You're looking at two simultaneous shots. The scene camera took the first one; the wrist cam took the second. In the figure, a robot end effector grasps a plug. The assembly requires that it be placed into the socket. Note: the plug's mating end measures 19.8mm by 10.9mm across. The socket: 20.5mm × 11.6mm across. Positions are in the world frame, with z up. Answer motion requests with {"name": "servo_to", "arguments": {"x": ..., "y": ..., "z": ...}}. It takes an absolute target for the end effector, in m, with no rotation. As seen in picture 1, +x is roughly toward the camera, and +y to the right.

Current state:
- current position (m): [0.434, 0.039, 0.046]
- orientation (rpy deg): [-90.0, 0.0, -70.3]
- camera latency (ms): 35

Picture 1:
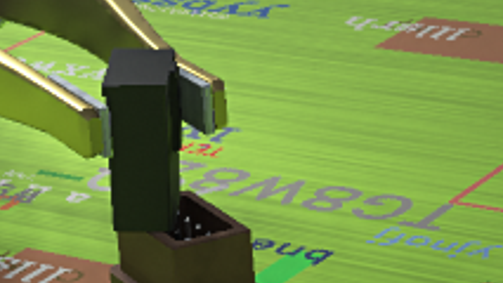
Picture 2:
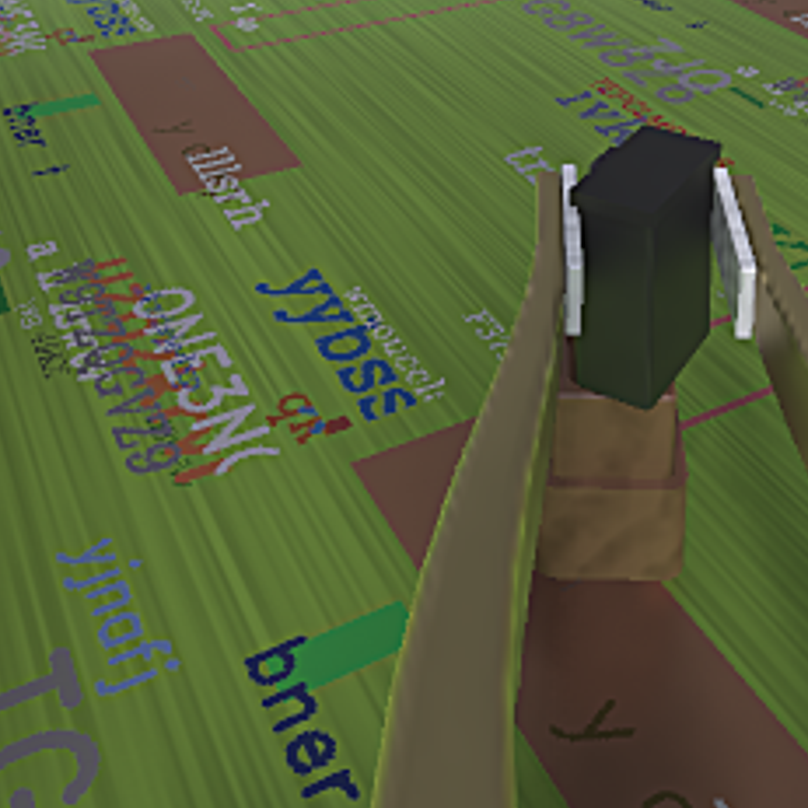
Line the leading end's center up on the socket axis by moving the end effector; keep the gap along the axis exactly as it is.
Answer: {"name": "servo_to", "arguments": {"x": 0.437, "y": 0.045, "z": 0.046}}
